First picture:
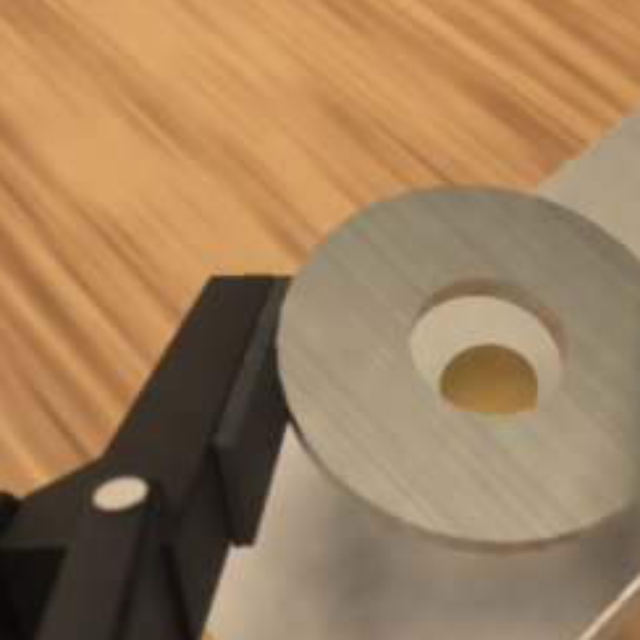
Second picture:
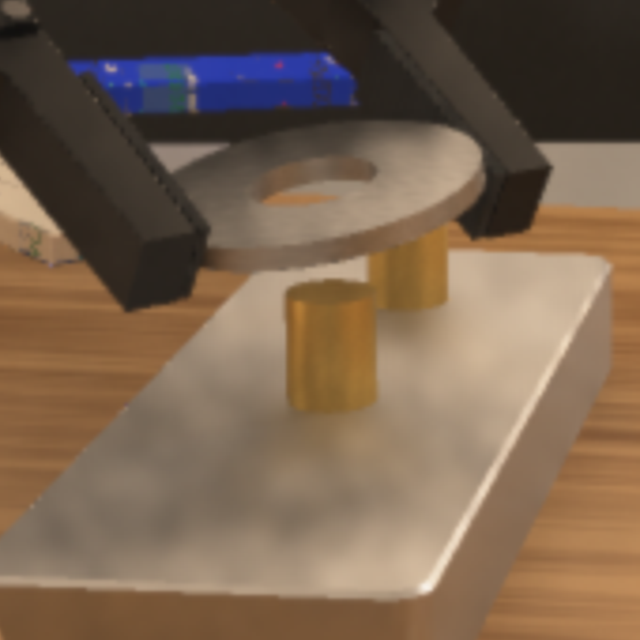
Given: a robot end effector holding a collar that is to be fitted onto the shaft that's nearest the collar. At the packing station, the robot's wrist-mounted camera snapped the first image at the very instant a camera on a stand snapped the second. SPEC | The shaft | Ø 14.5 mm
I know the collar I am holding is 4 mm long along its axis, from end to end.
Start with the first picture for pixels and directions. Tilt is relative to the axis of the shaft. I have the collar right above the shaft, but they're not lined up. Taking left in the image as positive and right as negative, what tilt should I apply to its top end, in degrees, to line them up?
10°
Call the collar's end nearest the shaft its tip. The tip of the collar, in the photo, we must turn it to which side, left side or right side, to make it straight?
right
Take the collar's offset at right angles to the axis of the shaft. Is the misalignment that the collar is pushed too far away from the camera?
No
